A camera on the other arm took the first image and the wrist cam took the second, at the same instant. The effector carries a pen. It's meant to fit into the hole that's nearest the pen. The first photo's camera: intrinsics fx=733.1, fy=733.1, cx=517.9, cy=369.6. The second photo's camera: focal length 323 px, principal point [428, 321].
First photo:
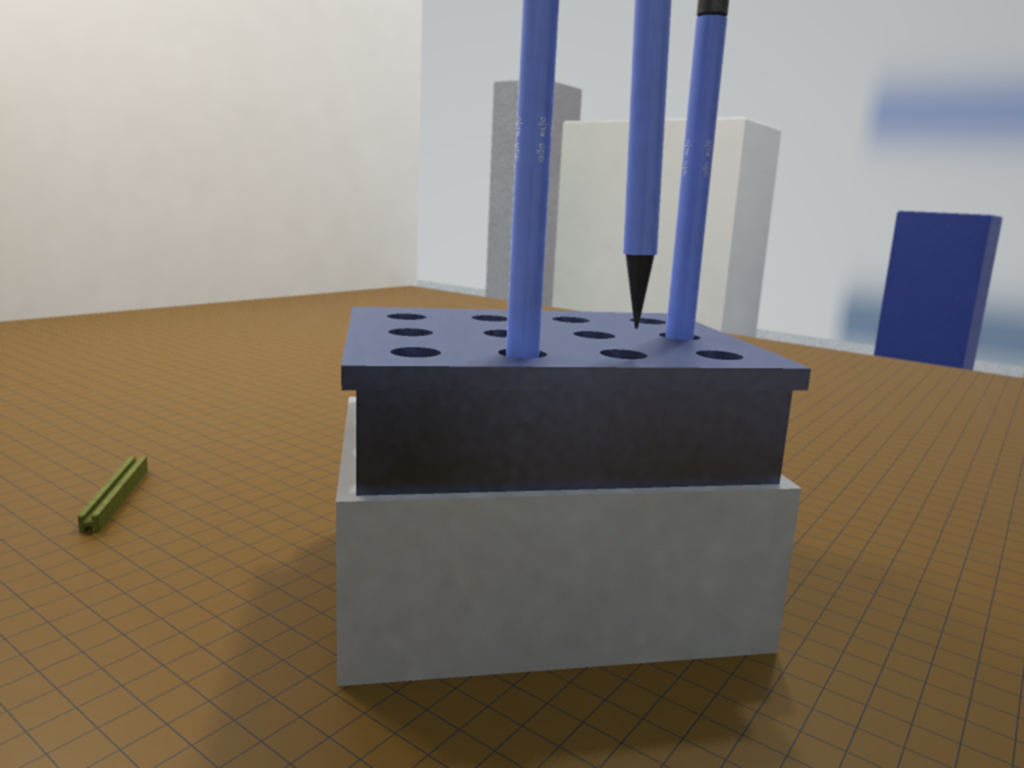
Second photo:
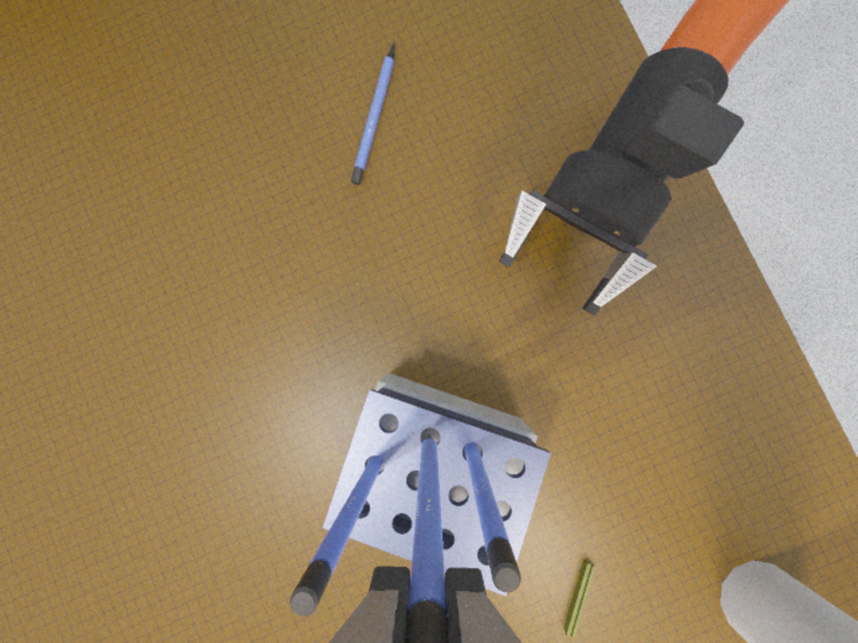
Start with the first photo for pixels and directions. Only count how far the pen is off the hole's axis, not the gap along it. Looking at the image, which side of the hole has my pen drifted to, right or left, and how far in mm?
Right, 3 mm
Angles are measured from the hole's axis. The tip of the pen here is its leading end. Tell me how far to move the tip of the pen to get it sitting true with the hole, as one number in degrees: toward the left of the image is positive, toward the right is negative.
2°
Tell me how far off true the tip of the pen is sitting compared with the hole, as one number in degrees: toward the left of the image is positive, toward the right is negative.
-2°
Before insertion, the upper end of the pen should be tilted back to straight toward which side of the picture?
Right
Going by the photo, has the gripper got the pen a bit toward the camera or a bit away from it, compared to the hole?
A bit toward the camera, 3 mm.
